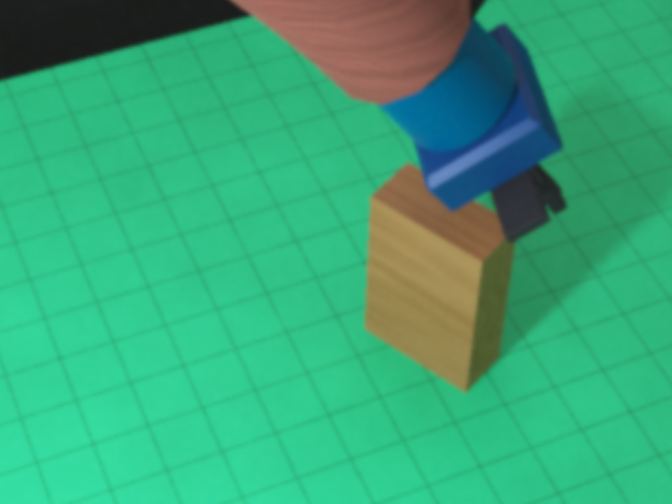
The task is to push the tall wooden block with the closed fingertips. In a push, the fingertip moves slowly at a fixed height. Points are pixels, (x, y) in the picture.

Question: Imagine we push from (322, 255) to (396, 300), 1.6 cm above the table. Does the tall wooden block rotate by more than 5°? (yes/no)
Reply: no
